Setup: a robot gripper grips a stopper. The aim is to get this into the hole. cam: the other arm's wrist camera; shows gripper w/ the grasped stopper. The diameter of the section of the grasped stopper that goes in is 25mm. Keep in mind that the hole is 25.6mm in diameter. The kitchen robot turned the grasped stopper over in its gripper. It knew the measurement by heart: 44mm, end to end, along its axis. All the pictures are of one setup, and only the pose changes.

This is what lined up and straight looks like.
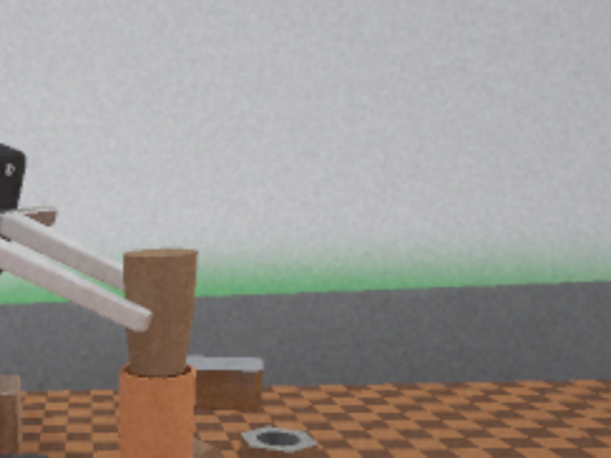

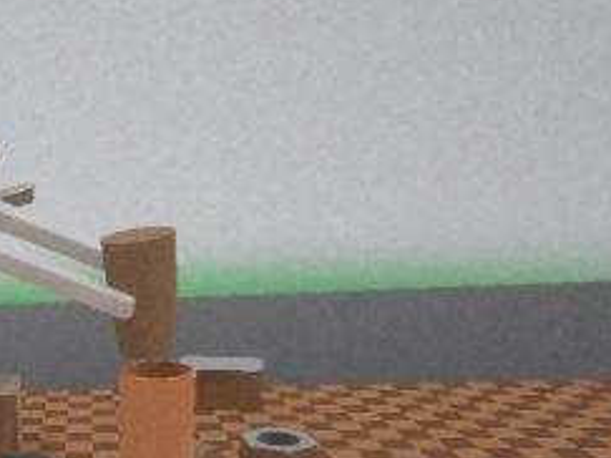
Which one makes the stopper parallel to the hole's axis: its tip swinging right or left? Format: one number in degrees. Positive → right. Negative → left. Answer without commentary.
-5.6

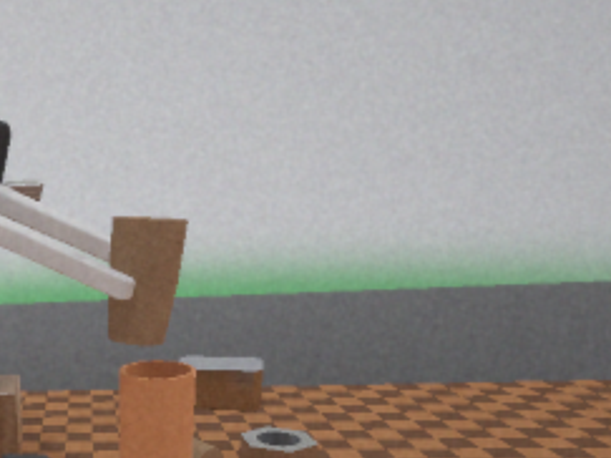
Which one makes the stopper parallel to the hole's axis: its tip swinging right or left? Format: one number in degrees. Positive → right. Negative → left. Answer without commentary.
5.5

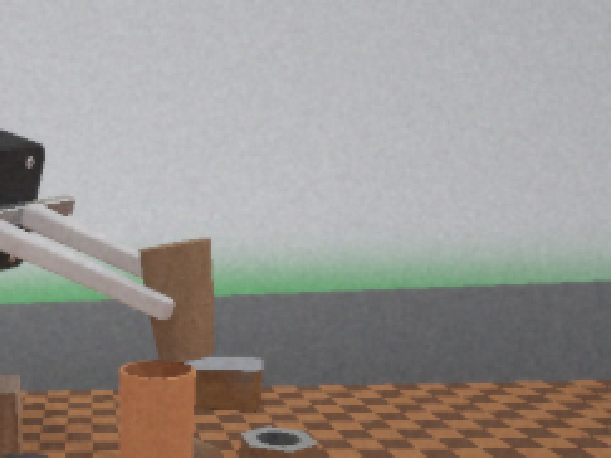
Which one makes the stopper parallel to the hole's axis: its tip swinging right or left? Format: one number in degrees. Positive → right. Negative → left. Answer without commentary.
-7.9

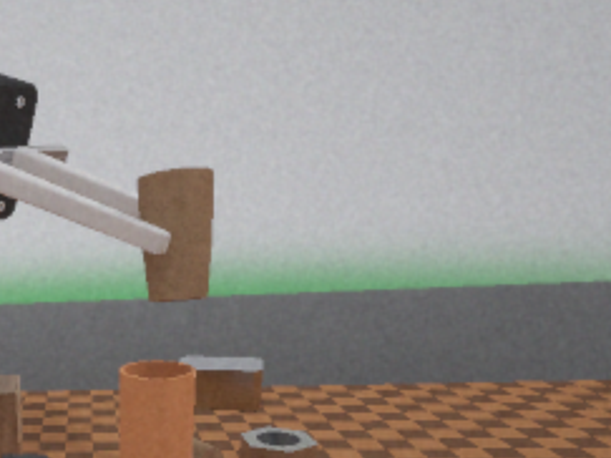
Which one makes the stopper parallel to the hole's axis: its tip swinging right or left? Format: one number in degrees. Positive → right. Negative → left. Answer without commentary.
-3.4

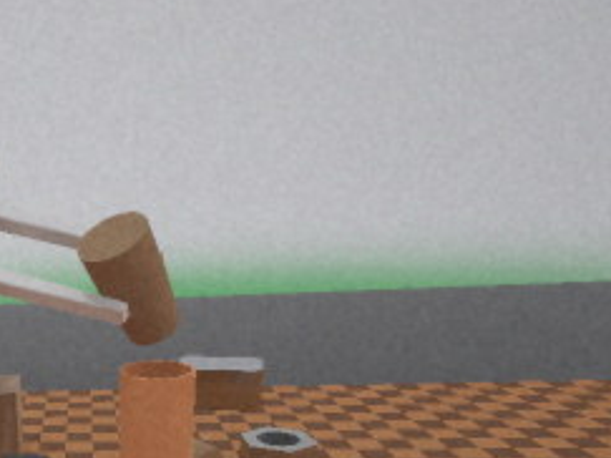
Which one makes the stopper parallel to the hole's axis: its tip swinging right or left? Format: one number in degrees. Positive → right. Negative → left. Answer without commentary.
-20.0

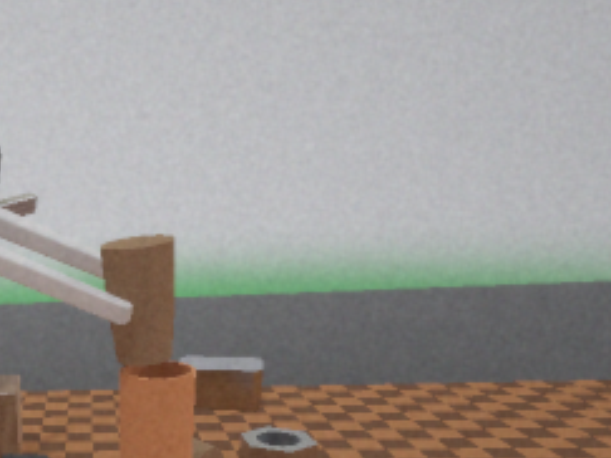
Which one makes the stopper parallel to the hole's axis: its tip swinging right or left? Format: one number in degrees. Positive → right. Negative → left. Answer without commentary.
-4.3

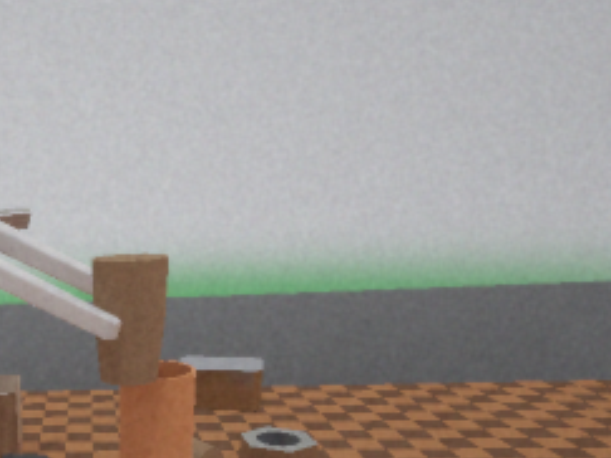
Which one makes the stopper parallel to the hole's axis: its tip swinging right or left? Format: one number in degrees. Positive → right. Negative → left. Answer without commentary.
-0.1
